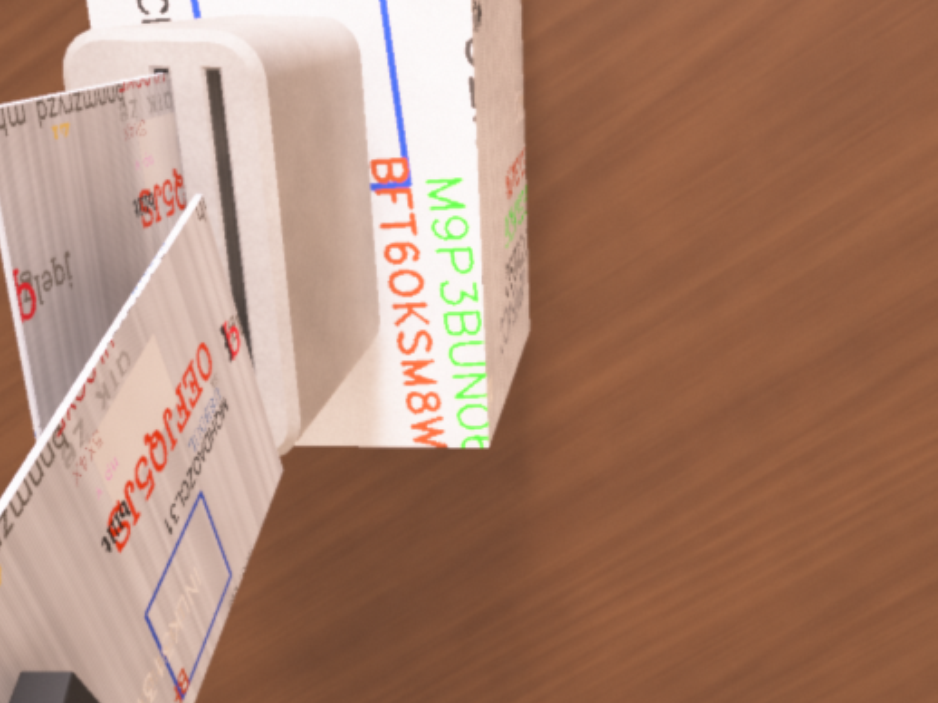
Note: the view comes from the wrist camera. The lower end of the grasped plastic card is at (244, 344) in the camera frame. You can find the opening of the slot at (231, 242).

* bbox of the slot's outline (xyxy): [204, 70, 255, 398]
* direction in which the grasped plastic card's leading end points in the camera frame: [-0.01, -0.64, 0.77]
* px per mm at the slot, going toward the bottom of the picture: 6.0
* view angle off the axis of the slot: 24°
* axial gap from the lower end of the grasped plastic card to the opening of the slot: 15 mm
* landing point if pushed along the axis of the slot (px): (274, 316)

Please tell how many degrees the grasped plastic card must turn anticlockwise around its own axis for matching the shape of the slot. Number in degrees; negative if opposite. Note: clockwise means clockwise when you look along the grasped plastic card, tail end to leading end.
-1

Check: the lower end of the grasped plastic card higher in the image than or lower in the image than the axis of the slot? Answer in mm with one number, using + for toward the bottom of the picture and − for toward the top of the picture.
13

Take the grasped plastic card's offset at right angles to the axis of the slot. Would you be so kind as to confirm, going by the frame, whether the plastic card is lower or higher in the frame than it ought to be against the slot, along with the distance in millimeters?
Lower, 13 mm

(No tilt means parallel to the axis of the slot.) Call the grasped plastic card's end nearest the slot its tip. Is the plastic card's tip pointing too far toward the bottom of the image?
No
